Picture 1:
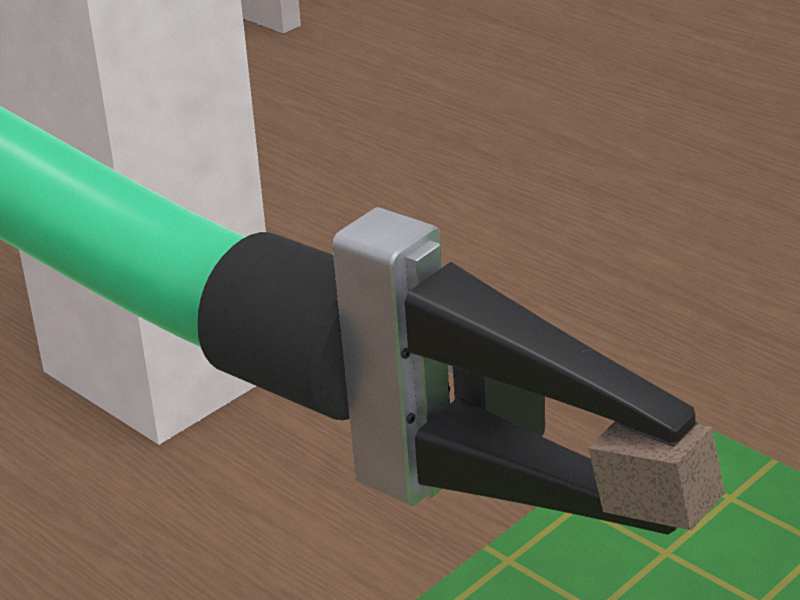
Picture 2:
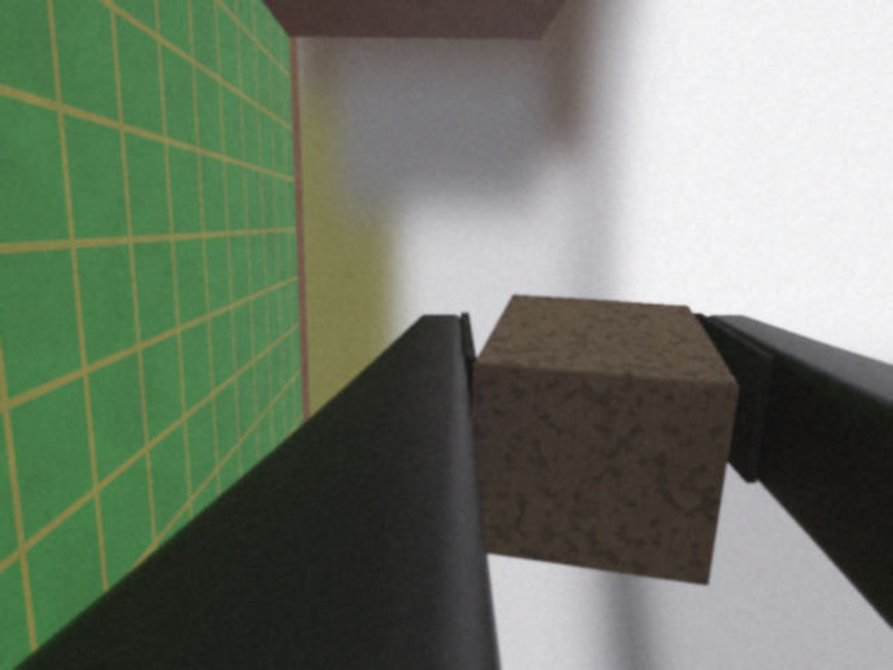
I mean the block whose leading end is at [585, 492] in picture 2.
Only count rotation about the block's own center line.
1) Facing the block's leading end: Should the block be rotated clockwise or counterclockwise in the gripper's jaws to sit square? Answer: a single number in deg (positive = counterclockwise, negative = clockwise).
-12
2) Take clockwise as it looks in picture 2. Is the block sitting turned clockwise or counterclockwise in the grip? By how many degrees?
clockwise, 12 deg
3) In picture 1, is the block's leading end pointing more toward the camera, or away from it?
toward
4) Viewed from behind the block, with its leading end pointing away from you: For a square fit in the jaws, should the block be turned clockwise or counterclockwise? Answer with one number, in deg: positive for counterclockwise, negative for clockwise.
12
